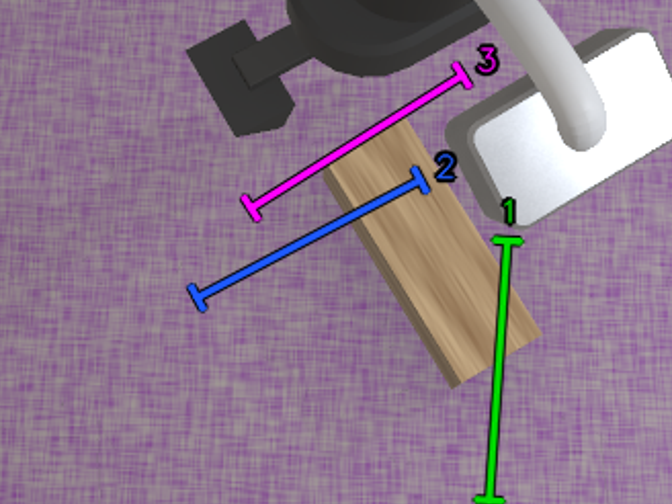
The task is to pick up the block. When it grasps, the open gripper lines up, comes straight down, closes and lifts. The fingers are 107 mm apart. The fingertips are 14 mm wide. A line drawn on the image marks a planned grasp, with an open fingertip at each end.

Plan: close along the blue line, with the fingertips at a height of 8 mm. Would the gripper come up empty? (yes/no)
yes
